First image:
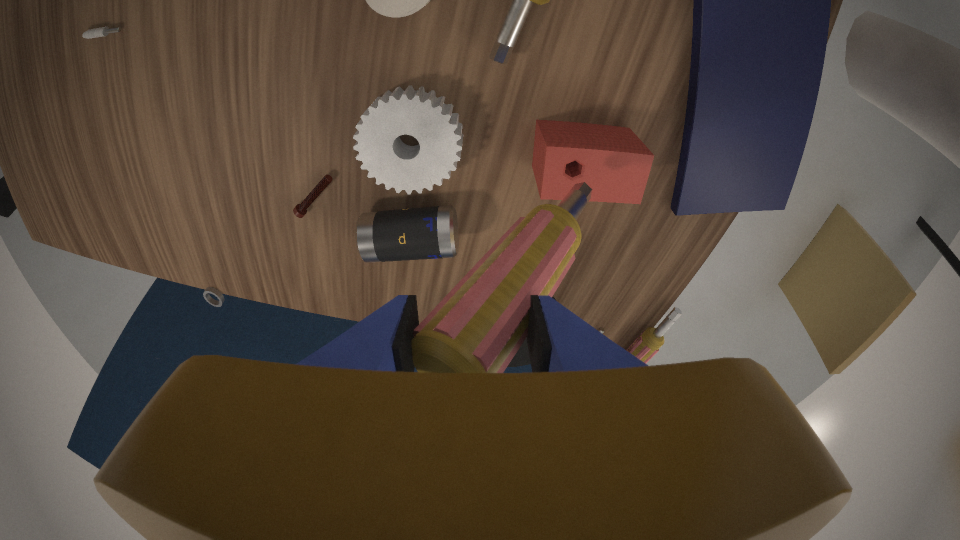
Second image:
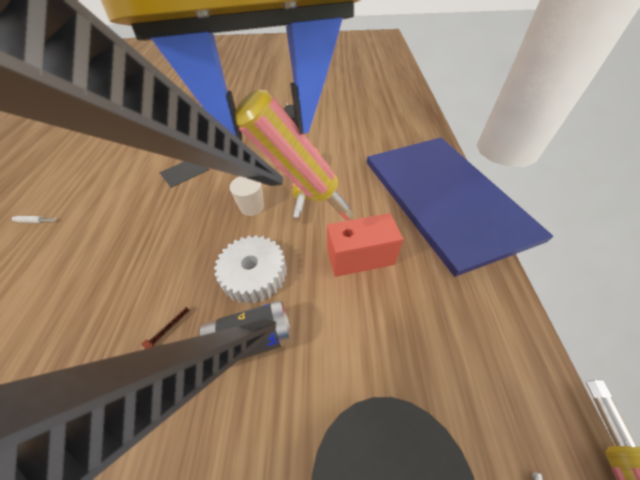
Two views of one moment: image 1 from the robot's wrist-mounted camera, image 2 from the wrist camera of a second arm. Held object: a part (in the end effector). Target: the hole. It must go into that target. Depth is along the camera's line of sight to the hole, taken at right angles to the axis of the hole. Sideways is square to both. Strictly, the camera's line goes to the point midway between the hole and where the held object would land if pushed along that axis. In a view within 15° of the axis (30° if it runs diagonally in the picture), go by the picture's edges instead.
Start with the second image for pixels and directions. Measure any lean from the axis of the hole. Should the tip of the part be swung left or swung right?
It should be swung left.
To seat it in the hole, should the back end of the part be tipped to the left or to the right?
right
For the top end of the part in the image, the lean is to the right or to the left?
left
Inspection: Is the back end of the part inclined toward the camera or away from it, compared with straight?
The back end is inclined 10° toward the camera.
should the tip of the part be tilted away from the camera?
no
